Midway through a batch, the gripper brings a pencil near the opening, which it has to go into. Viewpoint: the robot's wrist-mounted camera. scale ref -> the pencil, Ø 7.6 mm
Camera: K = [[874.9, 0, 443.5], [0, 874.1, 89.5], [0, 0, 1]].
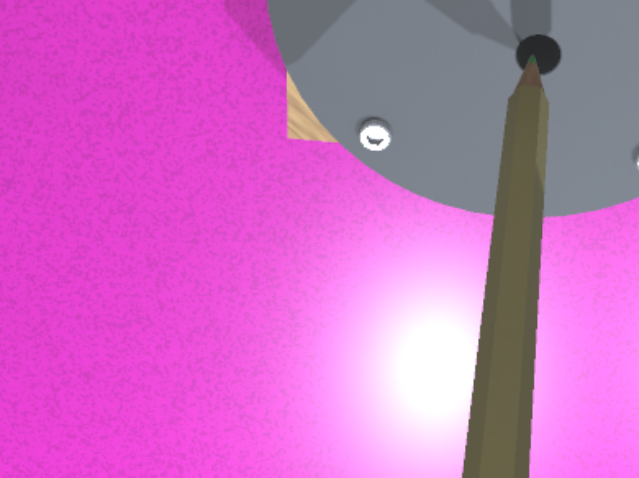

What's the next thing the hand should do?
Tilt the pencil's rear end 5 degrees to the right and 5 degrees toward the viewer, pivoting on its leading end. Move the pencil 1.1 mm to the right. Then slide it straight in.
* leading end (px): [532, 56]
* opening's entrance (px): [538, 55]
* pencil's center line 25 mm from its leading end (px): [525, 132]
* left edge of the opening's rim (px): [516, 57]
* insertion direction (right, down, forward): [0.05, -0.49, 0.87]
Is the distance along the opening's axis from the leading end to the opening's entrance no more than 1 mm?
yes
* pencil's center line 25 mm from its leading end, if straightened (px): [537, 121]
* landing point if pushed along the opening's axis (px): [532, 56]
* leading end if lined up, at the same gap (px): [538, 55]
